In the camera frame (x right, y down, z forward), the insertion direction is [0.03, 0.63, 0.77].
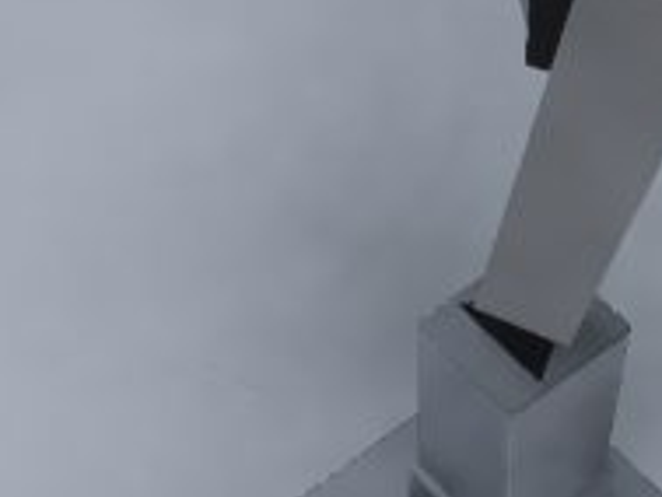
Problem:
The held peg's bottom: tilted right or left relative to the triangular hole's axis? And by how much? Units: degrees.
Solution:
6.8 degrees left

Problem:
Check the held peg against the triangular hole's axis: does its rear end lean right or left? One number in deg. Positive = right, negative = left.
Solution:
6.8

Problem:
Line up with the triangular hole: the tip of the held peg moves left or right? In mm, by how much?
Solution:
0.7 mm left

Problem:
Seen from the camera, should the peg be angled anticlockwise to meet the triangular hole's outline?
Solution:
No

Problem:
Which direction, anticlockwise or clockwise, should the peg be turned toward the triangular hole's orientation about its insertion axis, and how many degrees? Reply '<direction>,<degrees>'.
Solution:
clockwise,28.3

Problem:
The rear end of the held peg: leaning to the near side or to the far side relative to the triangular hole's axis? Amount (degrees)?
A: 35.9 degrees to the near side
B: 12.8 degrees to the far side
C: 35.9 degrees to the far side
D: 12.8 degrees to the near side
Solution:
D
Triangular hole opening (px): (524, 324)
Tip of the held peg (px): (530, 302)
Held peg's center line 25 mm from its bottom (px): (554, 244)
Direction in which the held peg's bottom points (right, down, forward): [-0.06, 0.43, 0.90]
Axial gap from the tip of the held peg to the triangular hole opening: 5.3 mm
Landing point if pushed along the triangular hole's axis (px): (529, 320)
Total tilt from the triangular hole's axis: 14.5 degrees
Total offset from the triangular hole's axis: 1.2 mm
